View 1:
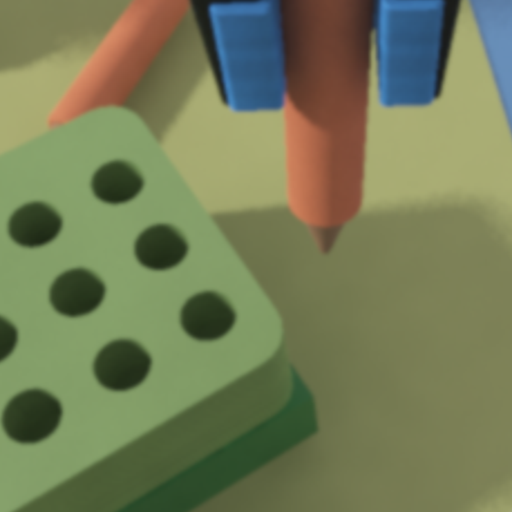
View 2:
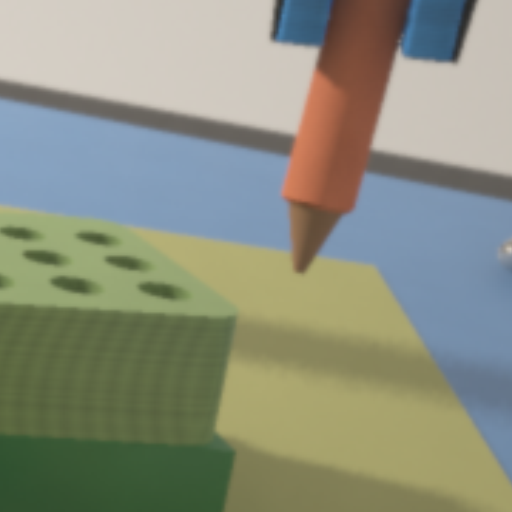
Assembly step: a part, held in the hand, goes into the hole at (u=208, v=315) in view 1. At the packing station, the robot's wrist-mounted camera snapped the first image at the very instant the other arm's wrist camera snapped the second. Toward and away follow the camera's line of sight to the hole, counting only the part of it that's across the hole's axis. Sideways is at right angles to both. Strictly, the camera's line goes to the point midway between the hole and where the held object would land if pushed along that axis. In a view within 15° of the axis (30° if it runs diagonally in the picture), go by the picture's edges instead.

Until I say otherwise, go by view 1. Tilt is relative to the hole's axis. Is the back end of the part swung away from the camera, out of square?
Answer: Yes
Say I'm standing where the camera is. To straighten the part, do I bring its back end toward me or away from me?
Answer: Toward
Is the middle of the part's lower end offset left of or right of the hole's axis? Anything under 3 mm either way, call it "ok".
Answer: right
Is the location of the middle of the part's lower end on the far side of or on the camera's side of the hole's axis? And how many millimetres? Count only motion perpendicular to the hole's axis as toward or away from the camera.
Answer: 6.2 mm to the far side
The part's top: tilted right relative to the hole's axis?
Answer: yes
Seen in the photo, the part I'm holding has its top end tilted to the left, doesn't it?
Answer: No
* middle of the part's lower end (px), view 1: x=325, y=249
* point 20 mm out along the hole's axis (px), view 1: x=191, y=269
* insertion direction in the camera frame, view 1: [-0.03, 0.39, 0.92]
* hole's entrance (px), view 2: x=165, y=291
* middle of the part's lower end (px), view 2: x=298, y=272
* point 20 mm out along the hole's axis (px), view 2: x=180, y=207
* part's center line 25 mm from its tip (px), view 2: x=327, y=165
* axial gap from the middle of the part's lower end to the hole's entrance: 7.8 mm
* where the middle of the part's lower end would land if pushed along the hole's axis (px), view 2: x=291, y=305
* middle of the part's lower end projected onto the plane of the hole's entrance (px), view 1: x=326, y=267
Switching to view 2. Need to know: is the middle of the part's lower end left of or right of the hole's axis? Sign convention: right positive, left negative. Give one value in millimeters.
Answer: 26.3
